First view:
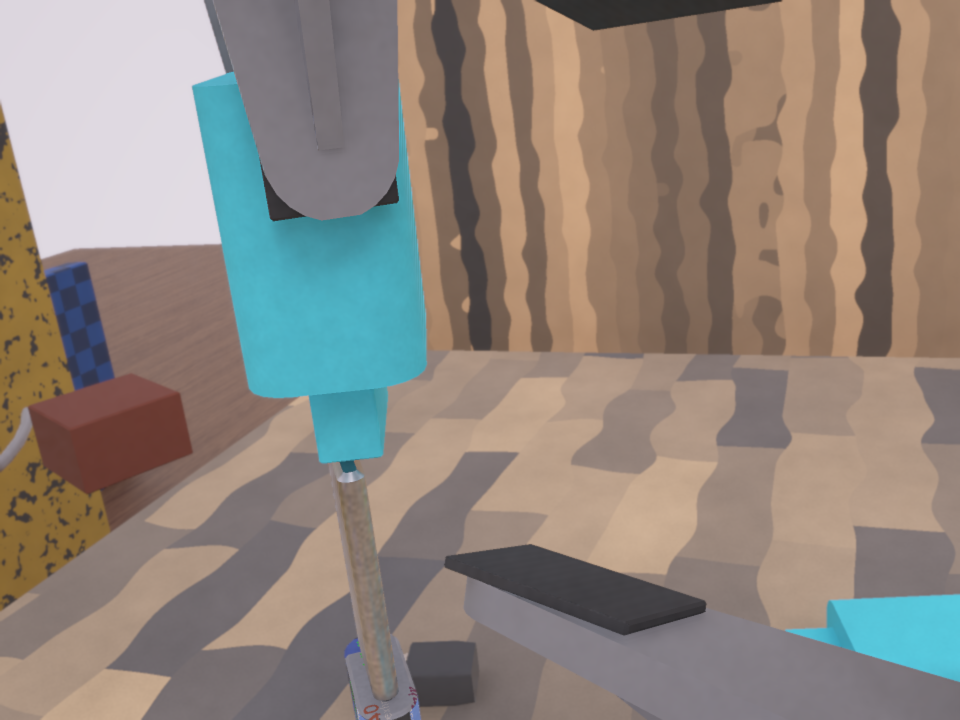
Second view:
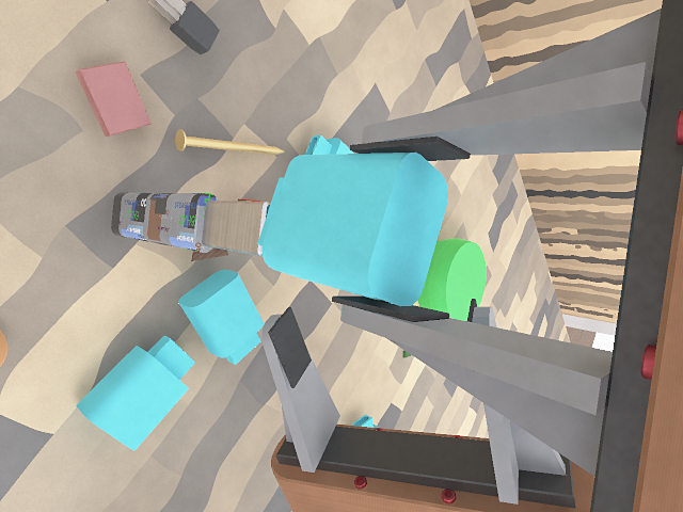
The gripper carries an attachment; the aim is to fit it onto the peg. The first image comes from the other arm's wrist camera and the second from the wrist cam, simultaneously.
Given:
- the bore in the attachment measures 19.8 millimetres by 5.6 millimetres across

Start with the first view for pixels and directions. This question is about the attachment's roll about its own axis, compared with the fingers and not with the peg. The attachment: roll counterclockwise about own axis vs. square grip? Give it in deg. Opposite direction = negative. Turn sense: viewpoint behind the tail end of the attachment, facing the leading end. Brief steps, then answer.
Across its leading end, its midline runs from (326, 430) to (386, 424)
Square in the fingers, that would run from (326, 433) to (385, 421)
So it's rolled about 13° clockwise
=> -13

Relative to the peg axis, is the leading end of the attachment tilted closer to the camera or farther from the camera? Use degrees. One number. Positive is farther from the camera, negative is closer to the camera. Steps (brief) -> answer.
If it were straight, the attachment would be seen about 68° from end-on
It's seen about 66° from end-on
Its tail end leans 68 - 66 = 2° closer to the camera, so its leading end points farther from the camera
=> 2

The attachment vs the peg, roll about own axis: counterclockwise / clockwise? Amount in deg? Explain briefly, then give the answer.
Across its leading end, its midline runs from (326, 430) to (386, 424)
Matched to the peg, that would run from (326, 433) to (385, 421)
So it's rolled about 13° clockwise
=> clockwise, 13°

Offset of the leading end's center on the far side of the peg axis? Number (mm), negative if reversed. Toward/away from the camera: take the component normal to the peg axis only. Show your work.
The first view: leading end at (356, 427), peg at (342, 451)
The second view: leading end at (278, 215), peg at (266, 229)
Let g be the gap along the axis, d the offset away from the first view's camera, and s the offset to the right in the first view
s ≈ 2.6 mm
In the first view it looks 3.3 mm out along the axis: 0.92 g + 0.39 d = 3.3
In the second view it looks -5.1 mm across the axis (down is positive): -0.99 d + 0.11 s = -5.1
Solving: g = 1.3 mm, d = 5.4 mm
=> 5.4
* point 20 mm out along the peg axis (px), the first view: (322, 324)
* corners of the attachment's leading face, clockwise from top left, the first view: (333, 401), (388, 395), (383, 458), (319, 464)
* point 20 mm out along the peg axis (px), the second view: (306, 233)
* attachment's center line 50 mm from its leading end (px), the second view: (399, 231)
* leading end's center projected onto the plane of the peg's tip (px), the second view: (276, 215)
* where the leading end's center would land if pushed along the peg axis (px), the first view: (357, 435)
